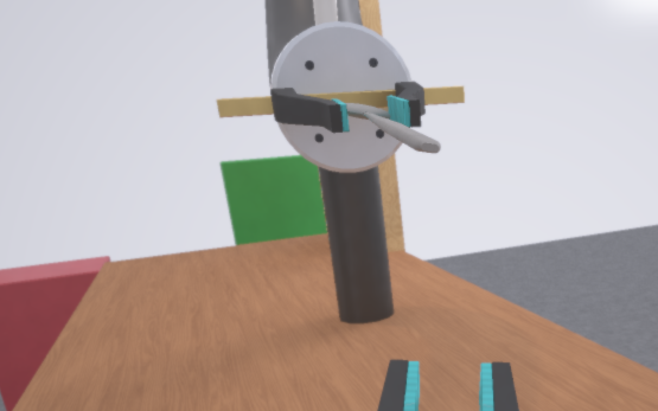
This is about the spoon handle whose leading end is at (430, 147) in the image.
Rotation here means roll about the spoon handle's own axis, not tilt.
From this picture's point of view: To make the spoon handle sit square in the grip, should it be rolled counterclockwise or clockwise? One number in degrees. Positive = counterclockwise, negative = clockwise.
12
